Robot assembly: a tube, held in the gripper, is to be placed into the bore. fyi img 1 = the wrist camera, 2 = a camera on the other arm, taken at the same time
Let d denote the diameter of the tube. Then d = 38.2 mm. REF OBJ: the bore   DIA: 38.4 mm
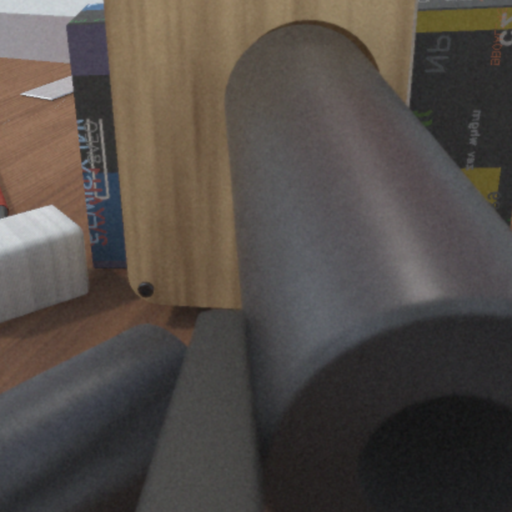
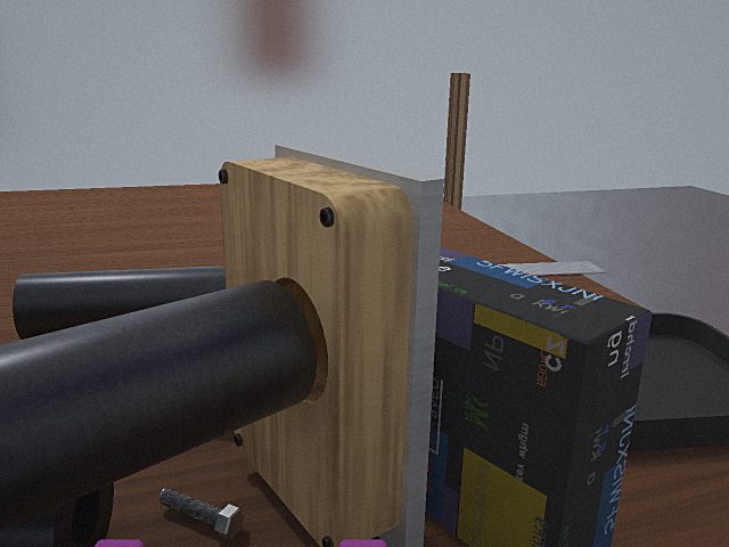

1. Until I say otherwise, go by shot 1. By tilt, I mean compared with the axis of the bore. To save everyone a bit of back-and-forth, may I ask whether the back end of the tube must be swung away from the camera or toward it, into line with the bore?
Away
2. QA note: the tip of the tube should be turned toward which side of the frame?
Right
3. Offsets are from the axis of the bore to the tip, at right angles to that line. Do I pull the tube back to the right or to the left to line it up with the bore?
right
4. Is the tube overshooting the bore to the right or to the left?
left
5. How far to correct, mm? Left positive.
-1 mm
